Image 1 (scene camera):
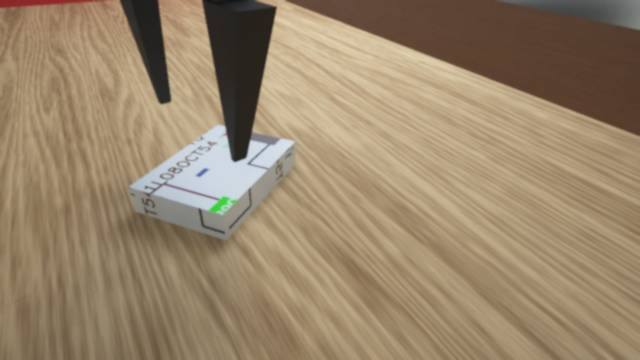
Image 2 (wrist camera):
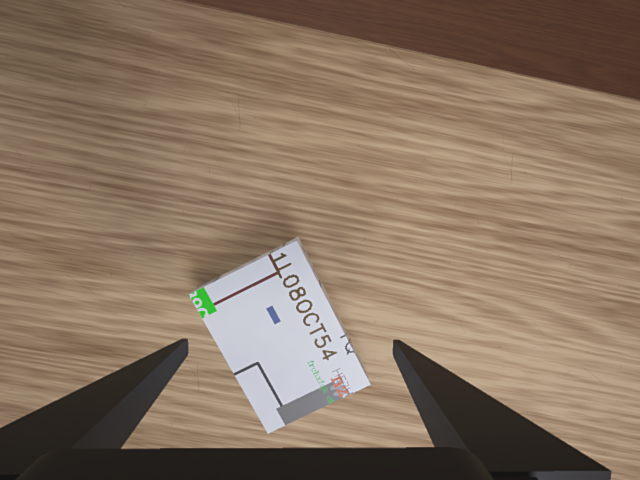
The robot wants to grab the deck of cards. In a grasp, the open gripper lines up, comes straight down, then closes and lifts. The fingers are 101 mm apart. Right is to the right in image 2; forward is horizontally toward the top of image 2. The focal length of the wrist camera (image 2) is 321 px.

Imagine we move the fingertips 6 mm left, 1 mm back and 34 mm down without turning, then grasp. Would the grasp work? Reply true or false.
true

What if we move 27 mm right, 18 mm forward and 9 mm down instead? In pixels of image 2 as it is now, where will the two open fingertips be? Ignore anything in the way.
(246, 305) and (441, 306)

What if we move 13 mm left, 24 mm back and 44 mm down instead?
(197, 351) and (355, 352)
